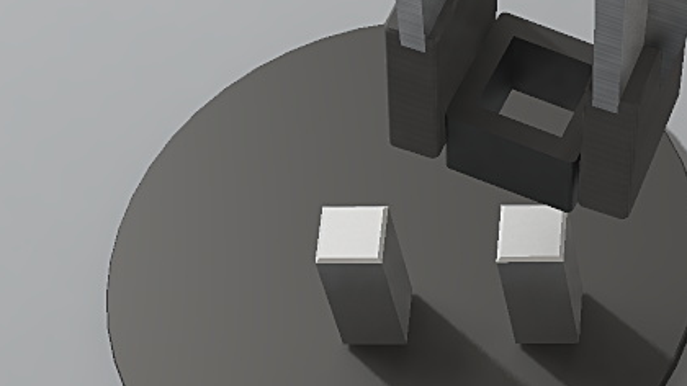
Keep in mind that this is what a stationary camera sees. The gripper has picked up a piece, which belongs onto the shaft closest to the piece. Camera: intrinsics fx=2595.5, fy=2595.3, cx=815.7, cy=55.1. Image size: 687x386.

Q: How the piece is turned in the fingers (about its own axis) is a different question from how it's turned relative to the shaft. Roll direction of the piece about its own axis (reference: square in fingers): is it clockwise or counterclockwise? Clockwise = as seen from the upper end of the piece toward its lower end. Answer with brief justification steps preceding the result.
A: Across its lower end, its midline runs from (472,114) to (598,162)
Square in the fingers, that would run from (470,118) to (599,159)
So it's rolled about 3° clockwise
Answer: Clockwise

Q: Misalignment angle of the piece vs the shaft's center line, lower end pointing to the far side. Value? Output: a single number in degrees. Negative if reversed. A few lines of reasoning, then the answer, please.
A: Lower end at (535,138)
10 mm back along its center line: (536,103)
If it were straight, that would be at (528,103)
The difference has a component of 1.6 px to the near side
At about 5.23 px/mm, that's 1.6 / 5.23 = 0.3 mm
Its upper end leans asin(0.3 / 10) = 2° that way, so its lower end points to the far side
Answer: 2

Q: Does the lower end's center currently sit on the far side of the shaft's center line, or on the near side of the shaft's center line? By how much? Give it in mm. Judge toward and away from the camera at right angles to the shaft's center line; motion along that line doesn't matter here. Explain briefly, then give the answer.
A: Lower end at (535,138), shaft at (531,231)
Gap along the axis ≈ 23.1 mm
Pushed straight on, it lands at (549,214)
Its miss has a component of 12.5 px to the far side
Scale that way ≈ 5.07 px/mm
Offset = 12.5 / 5.07 = 2.5 mm
Answer: Far side, 2.5 mm

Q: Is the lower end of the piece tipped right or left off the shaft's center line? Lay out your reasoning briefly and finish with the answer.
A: Lower end at (535,138)
10 mm back along its center line: (536,103)
If it were straight, that would be at (528,103)
The difference has a component of 8.1 px right
At about 6.42 px/mm, that's 8.1 / 6.42 = 1.3 mm
Its upper end leans asin(1.3 / 10) = 7° that way, so its lower end points left
Answer: Left

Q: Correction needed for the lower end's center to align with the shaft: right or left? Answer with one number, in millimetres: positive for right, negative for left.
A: -3.5

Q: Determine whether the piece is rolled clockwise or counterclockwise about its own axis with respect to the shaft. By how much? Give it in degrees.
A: Clockwise, 20°

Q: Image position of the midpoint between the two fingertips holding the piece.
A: (536,117)

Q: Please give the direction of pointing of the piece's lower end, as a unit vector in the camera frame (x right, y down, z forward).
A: [-0.11, 0.57, 0.81]

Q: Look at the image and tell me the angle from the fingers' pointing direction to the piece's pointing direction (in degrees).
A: 0°
